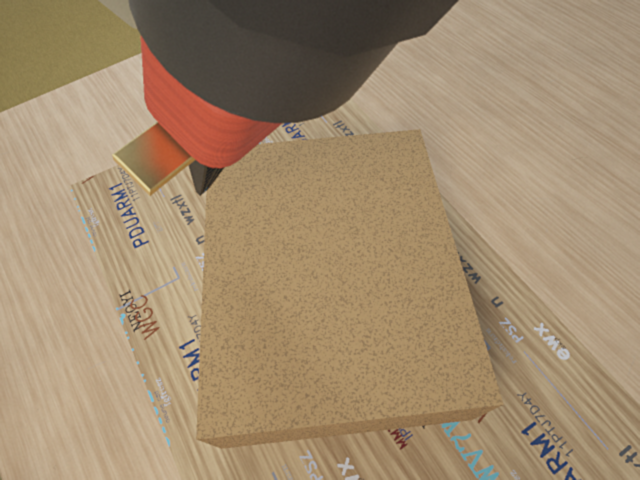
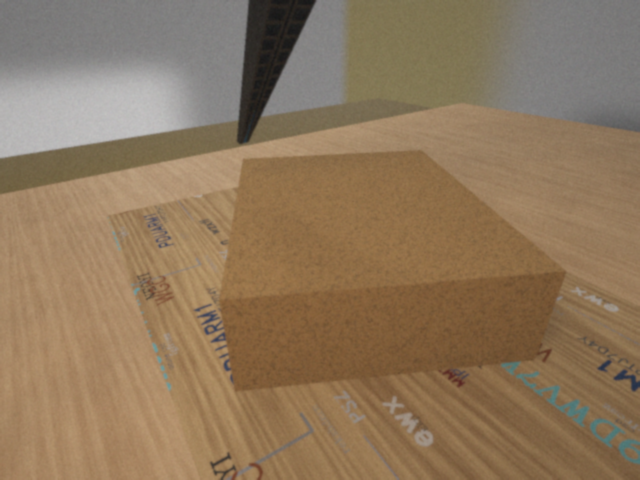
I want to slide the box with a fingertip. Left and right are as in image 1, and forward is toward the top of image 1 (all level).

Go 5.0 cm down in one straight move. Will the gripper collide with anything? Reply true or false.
true
